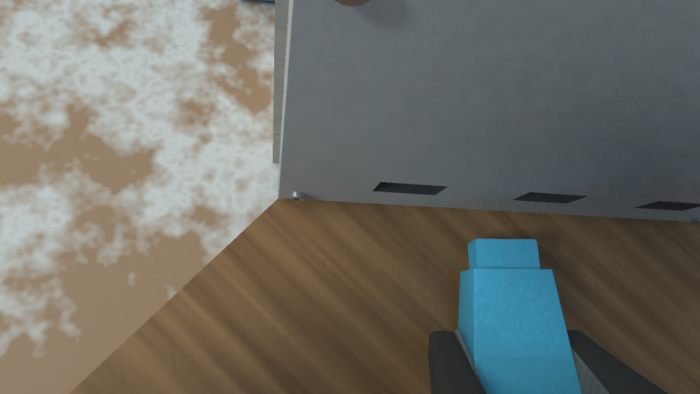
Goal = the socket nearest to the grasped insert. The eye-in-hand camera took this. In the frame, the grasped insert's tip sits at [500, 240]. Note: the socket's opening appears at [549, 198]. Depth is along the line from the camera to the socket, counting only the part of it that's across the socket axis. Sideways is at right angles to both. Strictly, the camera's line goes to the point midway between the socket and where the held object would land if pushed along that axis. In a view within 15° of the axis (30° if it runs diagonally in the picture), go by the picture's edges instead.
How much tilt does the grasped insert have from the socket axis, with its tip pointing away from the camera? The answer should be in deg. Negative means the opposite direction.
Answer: -1
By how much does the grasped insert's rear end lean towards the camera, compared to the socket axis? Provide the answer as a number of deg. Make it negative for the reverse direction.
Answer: -1
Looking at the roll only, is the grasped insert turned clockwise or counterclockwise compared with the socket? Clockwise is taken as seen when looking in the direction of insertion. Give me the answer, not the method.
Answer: counterclockwise
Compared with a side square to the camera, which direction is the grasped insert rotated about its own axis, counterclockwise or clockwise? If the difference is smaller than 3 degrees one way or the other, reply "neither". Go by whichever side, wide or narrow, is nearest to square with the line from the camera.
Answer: clockwise
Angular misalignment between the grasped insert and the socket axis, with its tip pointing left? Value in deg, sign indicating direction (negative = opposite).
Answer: 0
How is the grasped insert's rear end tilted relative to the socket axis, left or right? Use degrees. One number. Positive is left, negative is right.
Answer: 0
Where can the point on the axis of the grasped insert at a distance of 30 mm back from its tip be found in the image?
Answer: [511, 356]
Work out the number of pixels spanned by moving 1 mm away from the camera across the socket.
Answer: 0.9
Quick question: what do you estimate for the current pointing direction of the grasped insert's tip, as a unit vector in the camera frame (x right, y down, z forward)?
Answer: [0.01, -0.97, 0.25]
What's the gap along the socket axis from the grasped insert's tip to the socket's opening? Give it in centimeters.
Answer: 1.1 cm
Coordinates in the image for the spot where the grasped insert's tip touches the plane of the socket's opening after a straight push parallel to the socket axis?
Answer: [497, 201]
